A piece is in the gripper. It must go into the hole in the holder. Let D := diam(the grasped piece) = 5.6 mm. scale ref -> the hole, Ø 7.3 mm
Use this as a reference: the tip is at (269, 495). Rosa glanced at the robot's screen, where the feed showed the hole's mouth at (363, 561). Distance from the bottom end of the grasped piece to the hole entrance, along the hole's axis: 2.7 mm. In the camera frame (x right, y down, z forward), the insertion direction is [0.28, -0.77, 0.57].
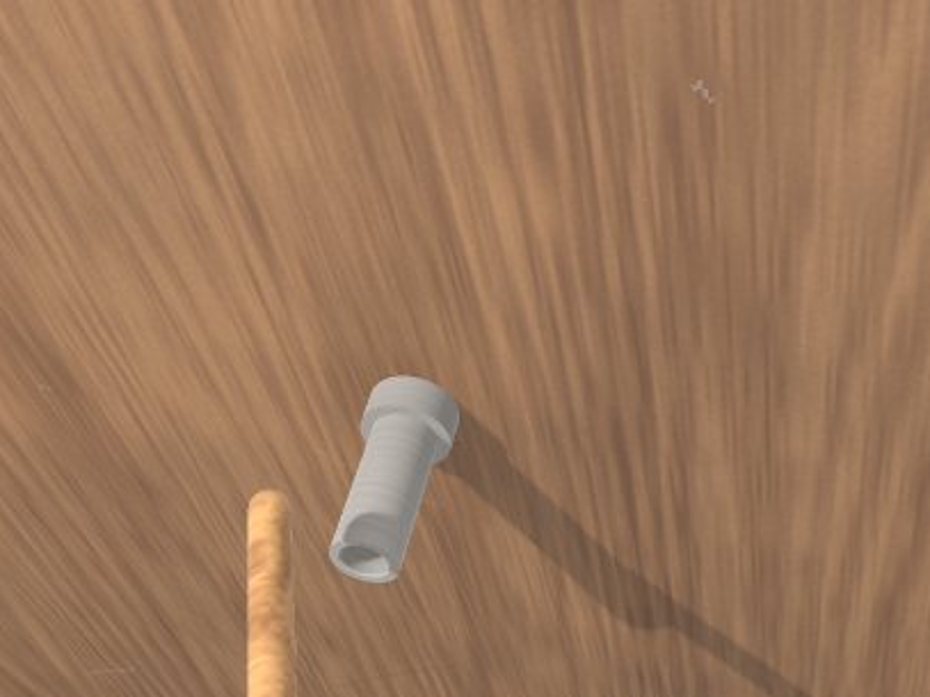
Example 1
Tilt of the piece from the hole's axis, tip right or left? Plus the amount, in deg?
Left, 17°
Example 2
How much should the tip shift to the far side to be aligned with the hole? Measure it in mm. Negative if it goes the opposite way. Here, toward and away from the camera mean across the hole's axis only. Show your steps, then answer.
Tip at (269, 495), hole at (363, 561)
Gap along the axis ≈ 2.7 mm
Pushed straight in, it lands at (276, 479)
Its miss has a component of 47.7 px to the near side
Scale that way ≈ 3.8 px/mm
Offset = 47.7 / 3.8 = 12.6 mm
Answer: 12.6
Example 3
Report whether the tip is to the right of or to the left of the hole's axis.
Left
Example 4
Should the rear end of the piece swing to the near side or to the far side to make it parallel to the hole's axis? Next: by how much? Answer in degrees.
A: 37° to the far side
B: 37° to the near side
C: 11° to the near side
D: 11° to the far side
D
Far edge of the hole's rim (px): (358, 573)
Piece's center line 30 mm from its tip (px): (272, 690)
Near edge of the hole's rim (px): (369, 549)
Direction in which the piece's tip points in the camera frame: [-0.06, -0.72, 0.69]
